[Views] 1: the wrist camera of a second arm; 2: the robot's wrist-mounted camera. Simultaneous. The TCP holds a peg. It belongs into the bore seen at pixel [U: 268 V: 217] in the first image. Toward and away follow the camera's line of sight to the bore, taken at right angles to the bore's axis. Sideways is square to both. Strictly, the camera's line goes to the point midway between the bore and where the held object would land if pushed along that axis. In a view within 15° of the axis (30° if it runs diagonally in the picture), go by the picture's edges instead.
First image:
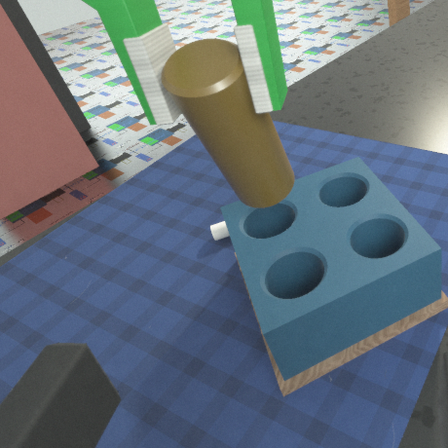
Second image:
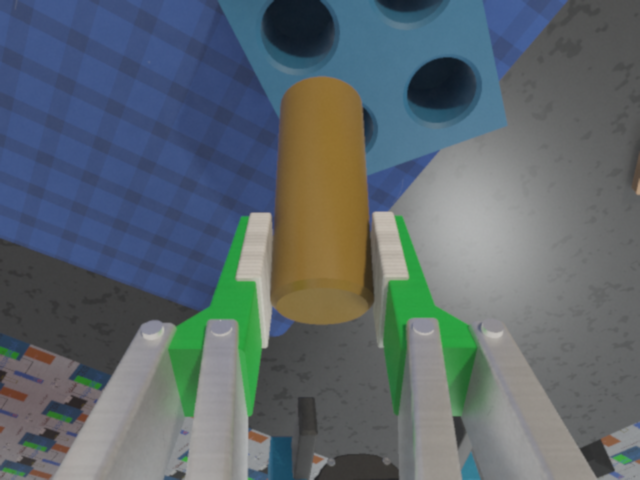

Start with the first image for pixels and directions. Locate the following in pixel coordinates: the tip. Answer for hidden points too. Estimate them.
(266, 184)
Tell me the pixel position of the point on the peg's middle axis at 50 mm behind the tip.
(233, 122)
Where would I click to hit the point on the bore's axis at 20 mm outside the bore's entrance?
(259, 192)
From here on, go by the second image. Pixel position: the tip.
(321, 105)
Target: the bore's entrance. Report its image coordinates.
(297, 34)
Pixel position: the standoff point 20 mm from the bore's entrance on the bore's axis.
(295, 50)
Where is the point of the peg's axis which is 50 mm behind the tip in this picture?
(321, 214)
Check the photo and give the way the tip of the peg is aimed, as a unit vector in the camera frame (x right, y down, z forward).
[0.00, -0.86, 0.51]
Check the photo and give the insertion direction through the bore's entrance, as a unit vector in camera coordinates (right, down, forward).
[0.00, -0.64, 0.77]
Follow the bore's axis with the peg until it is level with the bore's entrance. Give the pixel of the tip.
(321, 69)
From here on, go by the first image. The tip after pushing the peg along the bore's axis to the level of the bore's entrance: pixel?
(282, 233)
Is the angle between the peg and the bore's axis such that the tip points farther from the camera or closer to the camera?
Farther
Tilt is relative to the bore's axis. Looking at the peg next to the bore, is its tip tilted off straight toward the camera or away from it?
Its tip is tilted off away from the camera.
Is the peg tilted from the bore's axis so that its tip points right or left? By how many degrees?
Right, 6°
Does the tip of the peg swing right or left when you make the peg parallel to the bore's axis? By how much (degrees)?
Left, 6°
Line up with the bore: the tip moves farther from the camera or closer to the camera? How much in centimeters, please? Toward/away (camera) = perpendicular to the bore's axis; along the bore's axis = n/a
Farther, 1.73 cm
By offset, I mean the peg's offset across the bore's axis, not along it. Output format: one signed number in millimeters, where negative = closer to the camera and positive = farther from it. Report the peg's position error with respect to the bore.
-17.3
